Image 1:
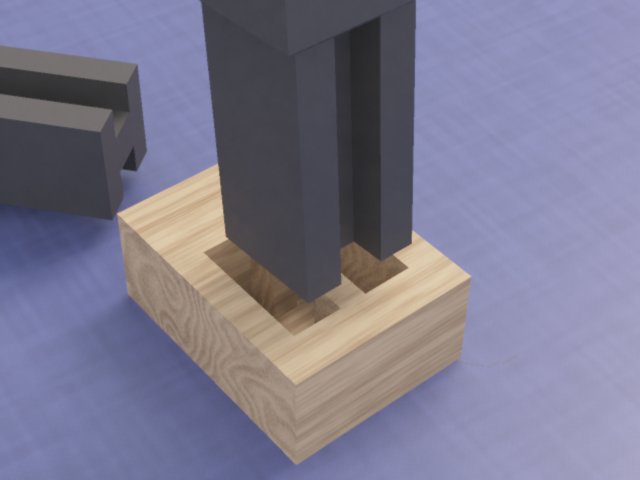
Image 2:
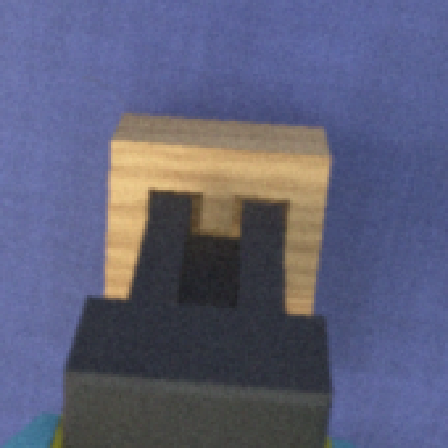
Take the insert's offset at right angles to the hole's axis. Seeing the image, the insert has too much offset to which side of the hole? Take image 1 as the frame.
The right

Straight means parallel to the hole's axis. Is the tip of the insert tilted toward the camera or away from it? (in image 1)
toward

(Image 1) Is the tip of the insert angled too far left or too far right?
Too far right

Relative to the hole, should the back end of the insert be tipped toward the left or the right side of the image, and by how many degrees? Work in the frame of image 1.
Toward the right side, 2 degrees

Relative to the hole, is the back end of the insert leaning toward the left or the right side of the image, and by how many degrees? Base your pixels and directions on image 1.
Toward the left side, 2 degrees

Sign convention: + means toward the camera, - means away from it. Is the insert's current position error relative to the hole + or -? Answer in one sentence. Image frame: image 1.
The error is +.

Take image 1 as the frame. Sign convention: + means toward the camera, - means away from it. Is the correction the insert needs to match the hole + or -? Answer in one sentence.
The correction is -.

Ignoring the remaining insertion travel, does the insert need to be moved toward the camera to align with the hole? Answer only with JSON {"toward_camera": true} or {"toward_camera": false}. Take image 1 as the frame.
{"toward_camera": false}
